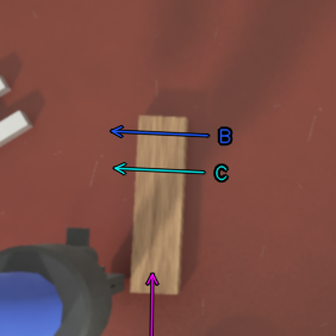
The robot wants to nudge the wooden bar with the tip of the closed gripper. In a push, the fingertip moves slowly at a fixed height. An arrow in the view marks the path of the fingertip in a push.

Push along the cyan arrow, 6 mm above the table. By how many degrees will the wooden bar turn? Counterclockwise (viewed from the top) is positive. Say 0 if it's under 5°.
46
